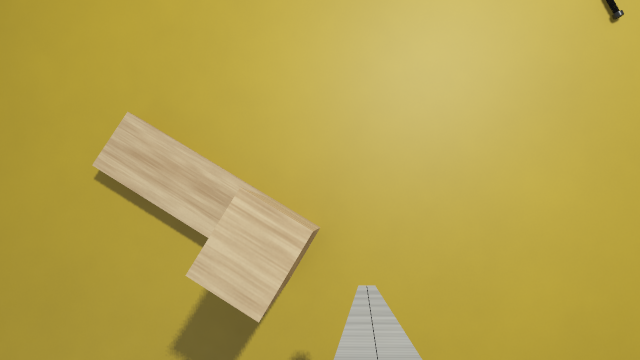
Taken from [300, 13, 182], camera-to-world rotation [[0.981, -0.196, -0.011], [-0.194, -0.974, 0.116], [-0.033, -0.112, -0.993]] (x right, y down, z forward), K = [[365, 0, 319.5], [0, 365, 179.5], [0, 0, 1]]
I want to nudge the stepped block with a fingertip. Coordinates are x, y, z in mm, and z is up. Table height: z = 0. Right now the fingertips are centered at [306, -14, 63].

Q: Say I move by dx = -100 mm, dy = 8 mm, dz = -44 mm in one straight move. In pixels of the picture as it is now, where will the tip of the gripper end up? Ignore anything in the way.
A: [127, 304]

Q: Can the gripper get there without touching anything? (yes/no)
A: no

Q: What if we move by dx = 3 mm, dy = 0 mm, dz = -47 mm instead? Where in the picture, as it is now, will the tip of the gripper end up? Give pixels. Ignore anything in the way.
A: [361, 276]
